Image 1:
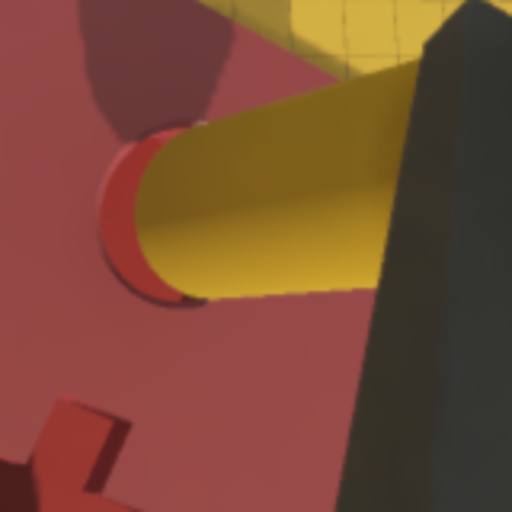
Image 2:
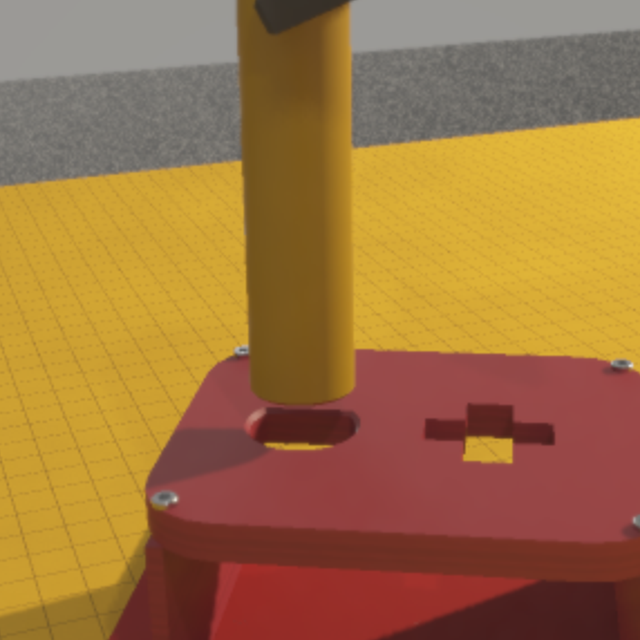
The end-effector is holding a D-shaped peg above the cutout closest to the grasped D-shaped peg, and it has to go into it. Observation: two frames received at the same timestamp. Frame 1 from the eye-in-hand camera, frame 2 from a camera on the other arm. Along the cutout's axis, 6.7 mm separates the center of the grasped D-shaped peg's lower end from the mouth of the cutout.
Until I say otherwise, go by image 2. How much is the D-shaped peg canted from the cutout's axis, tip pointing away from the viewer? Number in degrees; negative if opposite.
-4
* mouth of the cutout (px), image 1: (187, 212)
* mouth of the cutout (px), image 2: (302, 423)
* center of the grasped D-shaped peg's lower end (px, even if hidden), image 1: (214, 209)
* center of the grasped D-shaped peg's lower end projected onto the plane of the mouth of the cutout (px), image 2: (303, 422)
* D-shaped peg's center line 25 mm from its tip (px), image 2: (299, 257)
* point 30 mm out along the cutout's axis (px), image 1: (293, 180)
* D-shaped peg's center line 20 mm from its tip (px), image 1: (297, 193)
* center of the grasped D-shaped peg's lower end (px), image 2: (302, 389)
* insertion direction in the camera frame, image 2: [0.01, 0.93, 0.37]
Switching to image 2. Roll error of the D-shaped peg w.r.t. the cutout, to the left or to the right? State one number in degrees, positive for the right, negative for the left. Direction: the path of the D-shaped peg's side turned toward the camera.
4
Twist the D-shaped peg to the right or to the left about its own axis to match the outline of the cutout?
left
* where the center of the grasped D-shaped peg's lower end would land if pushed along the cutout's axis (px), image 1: (193, 215)
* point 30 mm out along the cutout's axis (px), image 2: (297, 270)
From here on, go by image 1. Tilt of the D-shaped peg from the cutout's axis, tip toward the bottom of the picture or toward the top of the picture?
up
